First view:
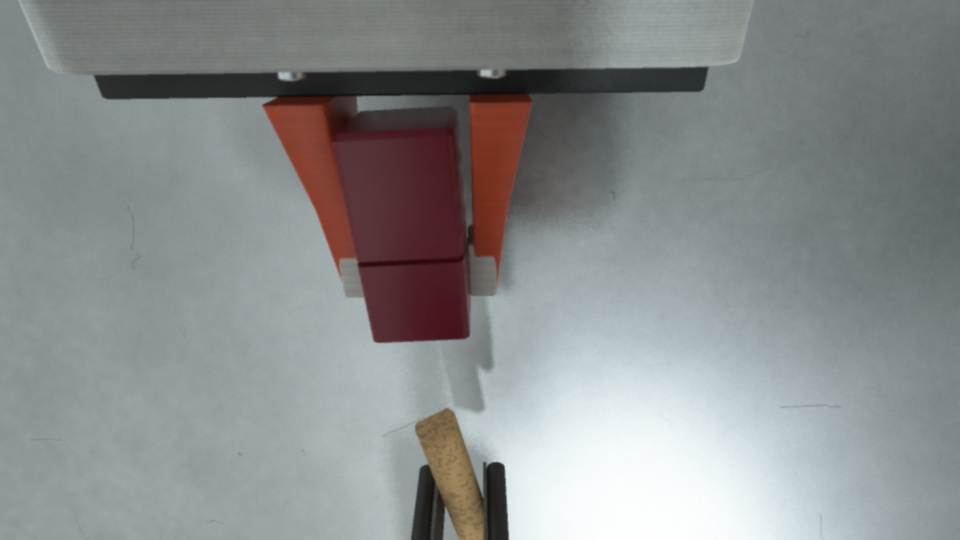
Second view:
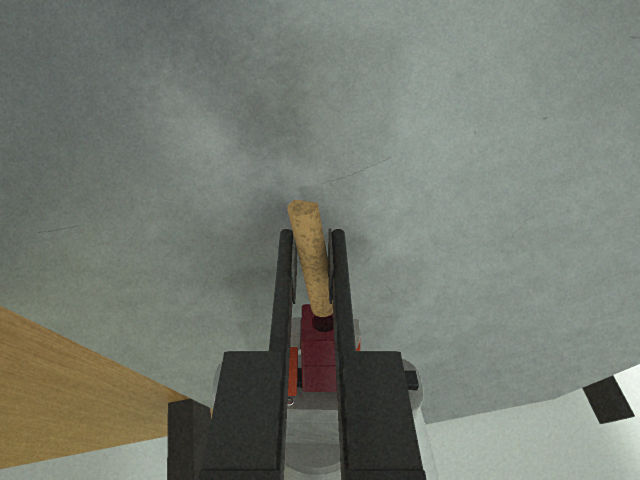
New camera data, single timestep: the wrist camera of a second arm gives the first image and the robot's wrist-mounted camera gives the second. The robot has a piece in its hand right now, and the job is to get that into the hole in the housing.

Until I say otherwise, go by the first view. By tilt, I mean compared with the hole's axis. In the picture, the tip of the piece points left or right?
left
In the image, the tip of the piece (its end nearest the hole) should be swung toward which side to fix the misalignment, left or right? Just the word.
right
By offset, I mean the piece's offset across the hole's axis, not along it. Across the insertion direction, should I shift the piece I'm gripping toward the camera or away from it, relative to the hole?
I should shift it away from the camera.
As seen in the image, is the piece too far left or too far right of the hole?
Too far left
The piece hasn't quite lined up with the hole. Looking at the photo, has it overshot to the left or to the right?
It has overshot to the left.
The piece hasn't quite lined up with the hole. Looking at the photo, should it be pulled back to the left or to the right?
It should be pulled back to the right.
